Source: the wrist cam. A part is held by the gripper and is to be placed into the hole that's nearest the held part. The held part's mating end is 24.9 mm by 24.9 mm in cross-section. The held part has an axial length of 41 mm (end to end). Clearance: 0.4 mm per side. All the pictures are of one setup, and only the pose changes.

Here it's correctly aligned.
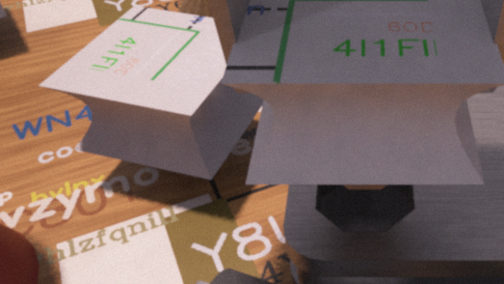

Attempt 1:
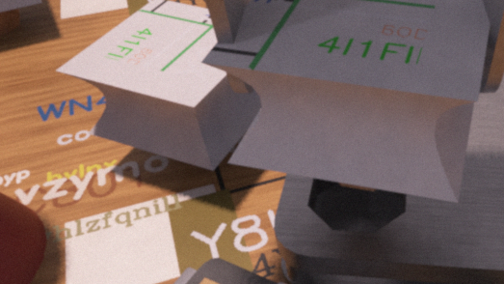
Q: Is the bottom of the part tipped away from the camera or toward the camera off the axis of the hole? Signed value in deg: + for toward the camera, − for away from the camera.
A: 0

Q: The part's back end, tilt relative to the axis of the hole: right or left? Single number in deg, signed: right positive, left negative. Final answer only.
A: 0

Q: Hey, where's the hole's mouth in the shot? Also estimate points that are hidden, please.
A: (358, 193)

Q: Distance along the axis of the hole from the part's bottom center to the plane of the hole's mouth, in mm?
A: 13.2 mm

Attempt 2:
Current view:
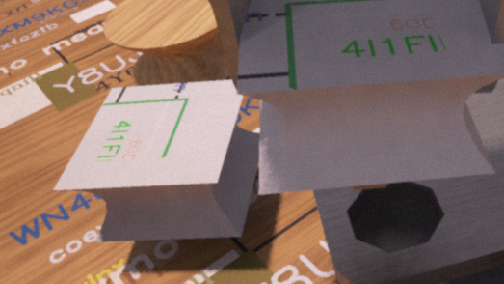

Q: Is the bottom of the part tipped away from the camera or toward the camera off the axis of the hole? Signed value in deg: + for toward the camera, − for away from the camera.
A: 0

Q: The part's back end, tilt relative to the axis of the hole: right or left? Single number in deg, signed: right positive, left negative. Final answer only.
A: 6

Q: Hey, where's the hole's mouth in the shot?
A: (394, 212)

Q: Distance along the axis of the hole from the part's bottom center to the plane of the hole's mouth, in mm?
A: 23.5 mm

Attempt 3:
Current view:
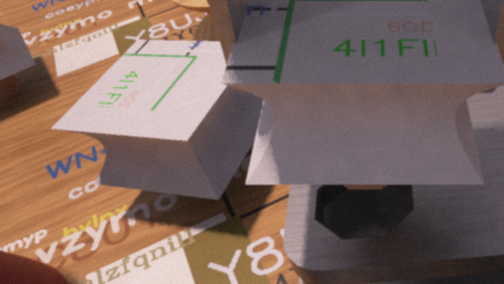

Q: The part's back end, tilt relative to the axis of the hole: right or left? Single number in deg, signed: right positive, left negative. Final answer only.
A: 9

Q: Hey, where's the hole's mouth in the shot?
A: (363, 198)

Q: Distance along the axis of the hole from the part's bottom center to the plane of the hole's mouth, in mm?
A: 11.6 mm
